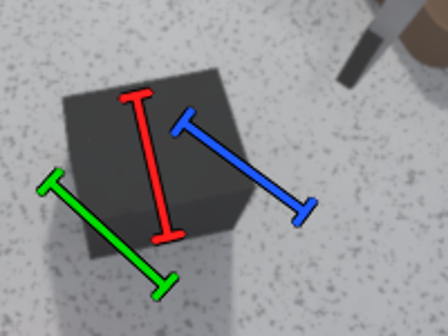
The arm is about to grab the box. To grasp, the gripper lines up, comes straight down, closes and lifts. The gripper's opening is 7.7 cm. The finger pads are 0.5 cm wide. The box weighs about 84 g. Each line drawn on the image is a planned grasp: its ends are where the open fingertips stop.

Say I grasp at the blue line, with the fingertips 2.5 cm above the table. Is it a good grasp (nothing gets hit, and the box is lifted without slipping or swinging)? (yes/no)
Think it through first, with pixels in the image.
Open fingertips: (182, 122) and (304, 212)
Way in: a finger hits the box at (185, 89).
Answer: no
